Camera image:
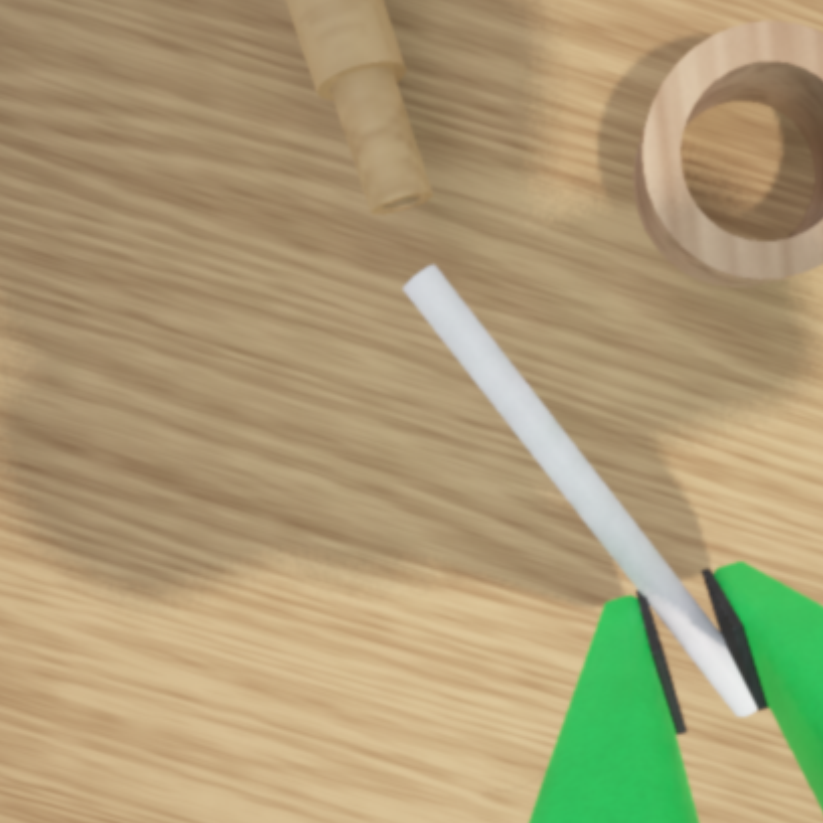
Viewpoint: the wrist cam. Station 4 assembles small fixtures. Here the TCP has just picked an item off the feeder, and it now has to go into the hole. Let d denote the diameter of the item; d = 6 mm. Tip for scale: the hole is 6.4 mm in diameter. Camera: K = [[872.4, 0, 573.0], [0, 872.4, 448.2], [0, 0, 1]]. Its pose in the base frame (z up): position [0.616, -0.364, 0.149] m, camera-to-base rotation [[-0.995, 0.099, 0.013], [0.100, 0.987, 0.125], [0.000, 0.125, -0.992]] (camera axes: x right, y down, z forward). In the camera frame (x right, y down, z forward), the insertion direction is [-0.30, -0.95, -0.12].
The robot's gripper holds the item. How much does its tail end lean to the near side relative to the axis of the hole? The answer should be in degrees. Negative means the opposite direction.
+4
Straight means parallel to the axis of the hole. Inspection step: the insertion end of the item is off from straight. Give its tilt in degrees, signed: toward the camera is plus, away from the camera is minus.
-4°
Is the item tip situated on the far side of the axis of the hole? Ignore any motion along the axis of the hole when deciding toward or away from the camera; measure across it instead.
No
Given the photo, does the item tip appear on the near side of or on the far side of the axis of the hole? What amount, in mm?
Near side, 7.3 mm
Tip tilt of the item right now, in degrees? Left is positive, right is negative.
+20°
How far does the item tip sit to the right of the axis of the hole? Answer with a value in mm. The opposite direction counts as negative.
-1.1
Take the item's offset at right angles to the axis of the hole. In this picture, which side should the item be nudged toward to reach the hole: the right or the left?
It should be nudged toward the right.
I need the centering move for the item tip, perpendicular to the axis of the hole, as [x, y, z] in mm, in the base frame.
[-0.1, 0.0, -7.4]
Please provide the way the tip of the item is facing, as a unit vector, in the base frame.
[0.53, -0.85, -0.02]
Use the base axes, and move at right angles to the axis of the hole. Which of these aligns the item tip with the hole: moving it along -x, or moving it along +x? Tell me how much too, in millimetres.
-x, 0.1 mm
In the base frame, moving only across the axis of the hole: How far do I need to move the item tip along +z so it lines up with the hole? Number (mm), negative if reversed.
-7.4
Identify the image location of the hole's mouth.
[402, 203]
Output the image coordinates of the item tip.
[419, 277]
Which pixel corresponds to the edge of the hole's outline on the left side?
[382, 209]
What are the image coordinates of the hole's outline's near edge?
[401, 199]
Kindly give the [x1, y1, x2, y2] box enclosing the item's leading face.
[403, 264, 435, 289]
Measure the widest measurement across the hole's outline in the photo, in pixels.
41 px
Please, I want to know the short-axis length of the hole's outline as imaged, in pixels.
8 px
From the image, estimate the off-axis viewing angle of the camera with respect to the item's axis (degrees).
80°
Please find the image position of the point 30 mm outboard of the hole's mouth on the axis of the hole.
[462, 385]
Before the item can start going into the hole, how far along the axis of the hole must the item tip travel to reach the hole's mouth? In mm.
12.5 mm
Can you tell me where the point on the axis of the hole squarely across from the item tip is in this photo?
[427, 280]
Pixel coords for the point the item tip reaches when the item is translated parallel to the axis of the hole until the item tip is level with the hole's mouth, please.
[392, 196]
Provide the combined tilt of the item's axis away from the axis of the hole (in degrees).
20°
